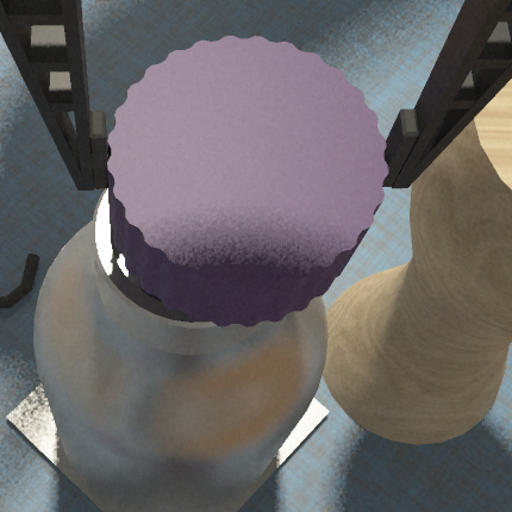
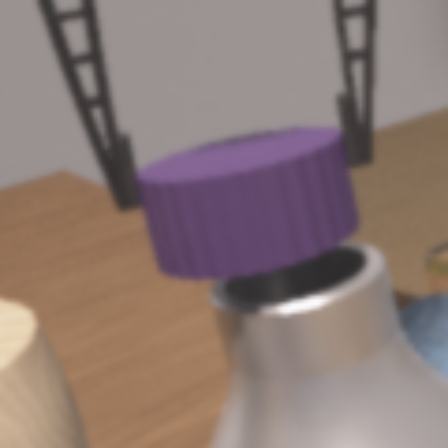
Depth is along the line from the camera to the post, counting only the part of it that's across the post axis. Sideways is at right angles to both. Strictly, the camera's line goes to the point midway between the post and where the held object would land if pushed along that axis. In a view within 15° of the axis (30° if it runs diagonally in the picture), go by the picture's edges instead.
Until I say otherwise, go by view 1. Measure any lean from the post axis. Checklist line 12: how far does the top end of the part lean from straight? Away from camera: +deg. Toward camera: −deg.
-2°

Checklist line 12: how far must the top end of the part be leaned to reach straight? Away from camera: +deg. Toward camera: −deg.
2°

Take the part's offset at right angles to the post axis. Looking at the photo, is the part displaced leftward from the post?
No

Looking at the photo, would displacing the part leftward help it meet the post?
Yes

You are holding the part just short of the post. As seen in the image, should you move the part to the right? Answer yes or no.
No
